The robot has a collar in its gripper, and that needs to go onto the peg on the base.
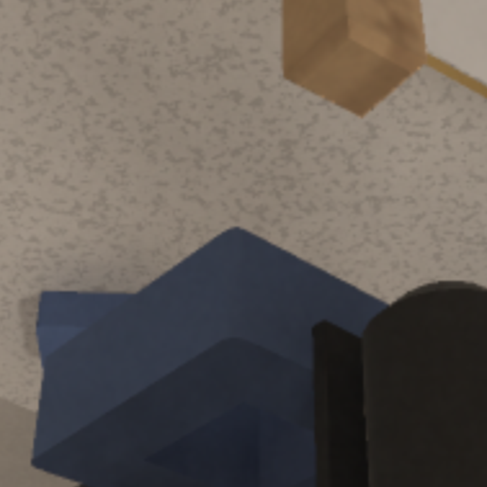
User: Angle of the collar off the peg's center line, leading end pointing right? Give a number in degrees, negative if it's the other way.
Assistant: 0
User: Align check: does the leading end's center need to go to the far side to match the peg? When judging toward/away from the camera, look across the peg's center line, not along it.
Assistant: No
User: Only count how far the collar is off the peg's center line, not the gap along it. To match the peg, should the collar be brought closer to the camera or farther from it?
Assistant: Closer
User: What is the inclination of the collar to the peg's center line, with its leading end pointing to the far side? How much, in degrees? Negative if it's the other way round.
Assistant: 0
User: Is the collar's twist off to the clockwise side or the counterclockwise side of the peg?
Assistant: clockwise
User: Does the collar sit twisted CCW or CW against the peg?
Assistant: It sits twisted 5° CW.
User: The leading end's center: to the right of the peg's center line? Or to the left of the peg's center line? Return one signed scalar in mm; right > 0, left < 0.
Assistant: -7
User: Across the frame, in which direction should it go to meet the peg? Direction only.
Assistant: right
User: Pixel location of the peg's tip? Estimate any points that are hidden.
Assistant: (355, 78)
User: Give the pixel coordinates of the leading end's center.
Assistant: (252, 349)
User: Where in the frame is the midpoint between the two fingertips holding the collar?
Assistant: (284, 426)
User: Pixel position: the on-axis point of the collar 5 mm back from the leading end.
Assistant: (251, 424)
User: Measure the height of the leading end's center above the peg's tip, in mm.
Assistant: 12 mm
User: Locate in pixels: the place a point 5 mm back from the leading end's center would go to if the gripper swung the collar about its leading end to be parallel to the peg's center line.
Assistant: (251, 424)
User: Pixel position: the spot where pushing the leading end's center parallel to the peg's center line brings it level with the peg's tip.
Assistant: (252, 194)
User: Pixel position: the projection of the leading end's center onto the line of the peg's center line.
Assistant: (366, 239)
